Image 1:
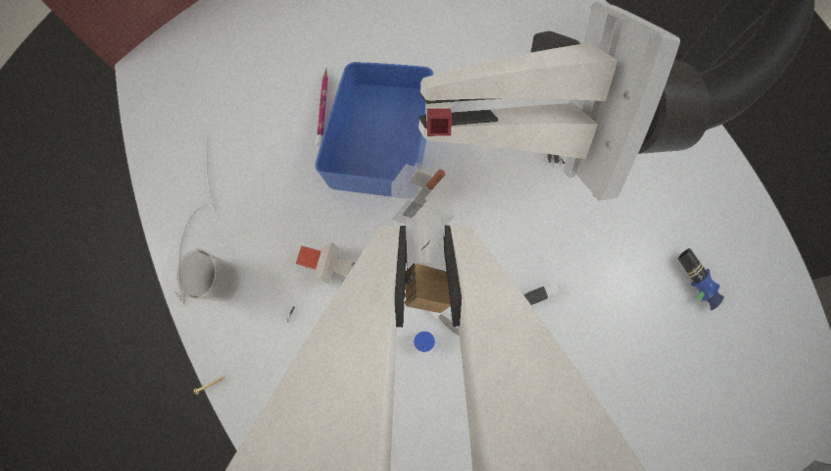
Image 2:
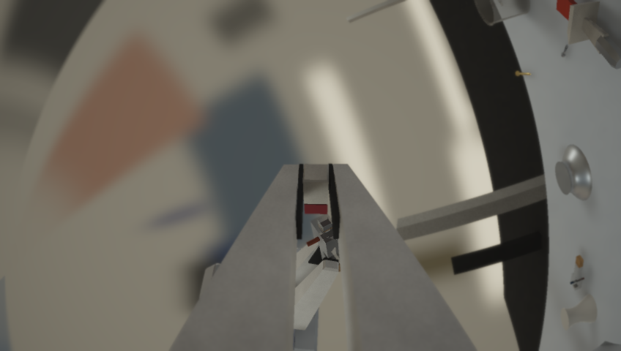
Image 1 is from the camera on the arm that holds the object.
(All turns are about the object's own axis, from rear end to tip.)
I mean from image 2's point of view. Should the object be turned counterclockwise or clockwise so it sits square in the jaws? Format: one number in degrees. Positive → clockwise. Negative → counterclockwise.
31
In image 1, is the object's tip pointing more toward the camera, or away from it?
away
